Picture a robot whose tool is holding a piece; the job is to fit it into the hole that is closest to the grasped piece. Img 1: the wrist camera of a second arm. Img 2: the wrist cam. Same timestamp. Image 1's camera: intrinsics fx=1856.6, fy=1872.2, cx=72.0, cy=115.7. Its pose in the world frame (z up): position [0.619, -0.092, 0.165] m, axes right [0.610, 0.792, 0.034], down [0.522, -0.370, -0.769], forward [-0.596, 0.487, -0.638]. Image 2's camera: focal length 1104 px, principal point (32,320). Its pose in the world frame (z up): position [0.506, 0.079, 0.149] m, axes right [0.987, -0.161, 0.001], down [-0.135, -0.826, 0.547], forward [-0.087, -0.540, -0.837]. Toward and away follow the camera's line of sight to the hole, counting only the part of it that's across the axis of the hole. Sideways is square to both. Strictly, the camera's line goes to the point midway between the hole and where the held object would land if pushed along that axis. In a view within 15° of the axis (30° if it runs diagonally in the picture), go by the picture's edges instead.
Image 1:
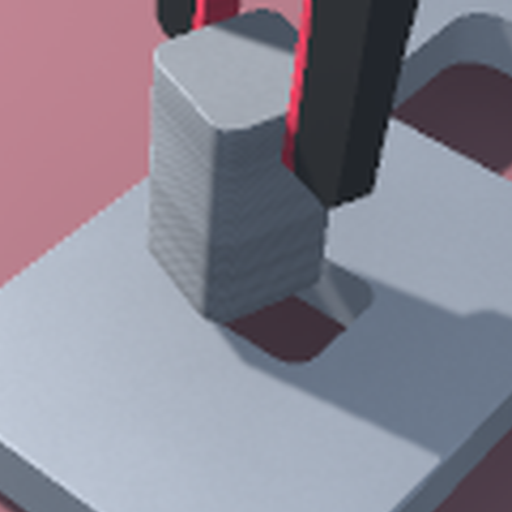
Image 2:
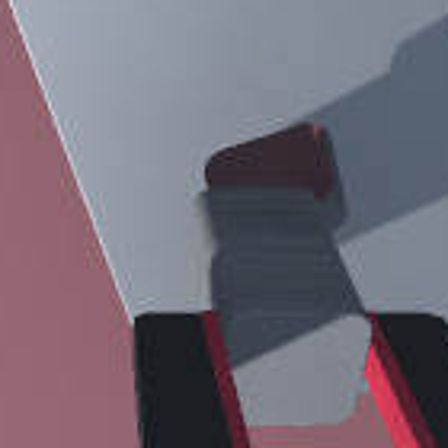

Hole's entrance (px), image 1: (282,294)
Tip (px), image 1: (233,259)
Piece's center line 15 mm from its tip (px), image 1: (242,152)
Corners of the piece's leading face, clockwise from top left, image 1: (137,238), (254,192), (331,279), (210,330)
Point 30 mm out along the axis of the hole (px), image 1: (315,68)
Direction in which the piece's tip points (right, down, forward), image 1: [0.00, 0.75, 0.66]
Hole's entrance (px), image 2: (276,192)
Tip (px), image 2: (249,239)
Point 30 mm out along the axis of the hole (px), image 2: (332,328)
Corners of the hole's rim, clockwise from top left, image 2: (198,157), (326,115), (351,225), (230,262)
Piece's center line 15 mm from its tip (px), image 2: (273,310)
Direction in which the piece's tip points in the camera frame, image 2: [-0.01, -0.58, 0.81]
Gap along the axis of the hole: 4 mm
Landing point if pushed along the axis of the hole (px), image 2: (244,223)
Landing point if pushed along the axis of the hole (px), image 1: (229,286)
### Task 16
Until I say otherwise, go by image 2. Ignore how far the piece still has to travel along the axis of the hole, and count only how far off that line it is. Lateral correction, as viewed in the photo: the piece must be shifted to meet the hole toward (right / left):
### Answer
Right
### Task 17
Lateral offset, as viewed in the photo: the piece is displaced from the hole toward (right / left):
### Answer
Left
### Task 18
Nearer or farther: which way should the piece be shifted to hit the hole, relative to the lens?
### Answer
Nearer
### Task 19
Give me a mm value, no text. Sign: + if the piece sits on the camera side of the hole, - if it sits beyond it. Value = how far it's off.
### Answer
-2
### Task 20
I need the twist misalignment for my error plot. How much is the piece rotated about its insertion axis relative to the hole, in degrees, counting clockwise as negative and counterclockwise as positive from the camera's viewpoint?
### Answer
-20.1°
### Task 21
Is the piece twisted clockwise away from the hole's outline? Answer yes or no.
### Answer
Yes
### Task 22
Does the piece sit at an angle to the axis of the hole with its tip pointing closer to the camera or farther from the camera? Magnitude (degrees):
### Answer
2.7° closer
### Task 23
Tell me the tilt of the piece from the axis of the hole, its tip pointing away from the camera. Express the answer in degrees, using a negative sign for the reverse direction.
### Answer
-2.7
